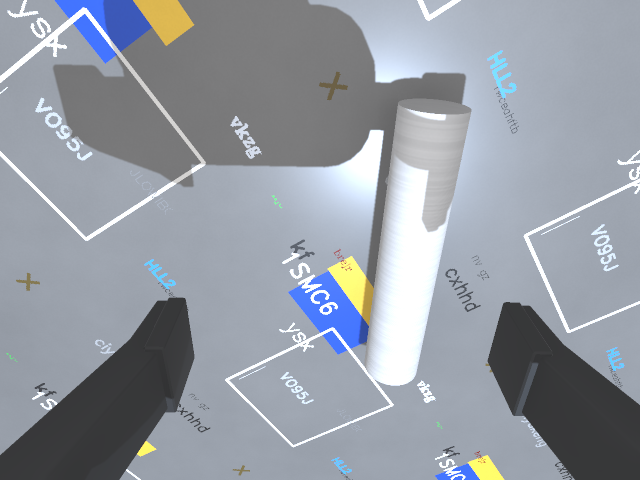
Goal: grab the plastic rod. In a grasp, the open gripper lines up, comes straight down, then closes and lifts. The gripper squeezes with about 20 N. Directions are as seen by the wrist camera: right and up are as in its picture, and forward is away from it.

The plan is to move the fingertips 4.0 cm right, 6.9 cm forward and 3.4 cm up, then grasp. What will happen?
It's held firmly, and lifts cleanly.
